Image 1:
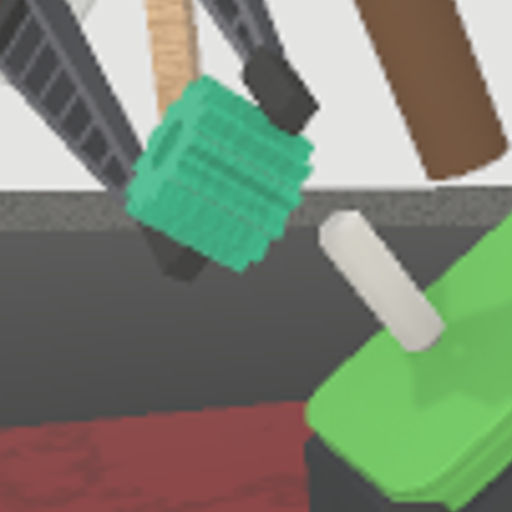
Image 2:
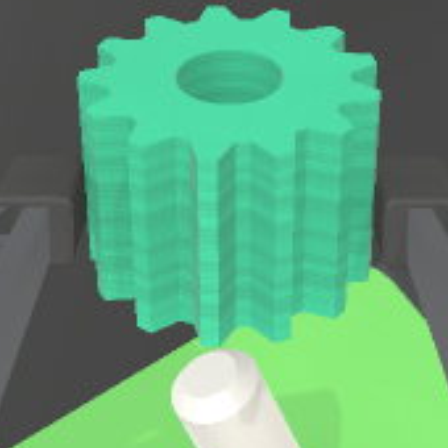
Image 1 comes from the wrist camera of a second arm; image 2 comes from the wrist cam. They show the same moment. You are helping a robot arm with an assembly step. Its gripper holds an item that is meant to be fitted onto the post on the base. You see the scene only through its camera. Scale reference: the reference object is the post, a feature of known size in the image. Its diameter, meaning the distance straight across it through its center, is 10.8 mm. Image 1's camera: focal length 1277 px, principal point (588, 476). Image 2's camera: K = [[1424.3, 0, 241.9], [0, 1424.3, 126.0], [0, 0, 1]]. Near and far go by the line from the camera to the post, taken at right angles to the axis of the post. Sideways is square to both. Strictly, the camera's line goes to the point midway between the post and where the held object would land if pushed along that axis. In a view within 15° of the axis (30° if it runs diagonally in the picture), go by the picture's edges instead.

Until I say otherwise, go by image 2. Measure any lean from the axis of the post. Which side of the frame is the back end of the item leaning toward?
Right
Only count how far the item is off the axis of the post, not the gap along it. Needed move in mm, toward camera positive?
3 mm
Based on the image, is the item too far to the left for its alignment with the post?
No
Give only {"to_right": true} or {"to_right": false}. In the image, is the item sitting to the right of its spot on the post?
{"to_right": true}
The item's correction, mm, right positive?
-9 mm
